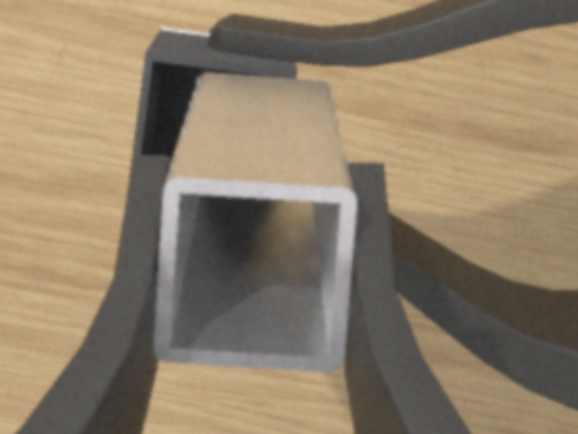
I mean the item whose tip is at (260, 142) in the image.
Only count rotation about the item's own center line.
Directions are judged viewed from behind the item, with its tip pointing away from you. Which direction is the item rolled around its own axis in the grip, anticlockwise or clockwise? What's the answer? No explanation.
clockwise
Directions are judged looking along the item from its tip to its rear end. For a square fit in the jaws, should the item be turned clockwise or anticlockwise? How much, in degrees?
2 degrees clockwise
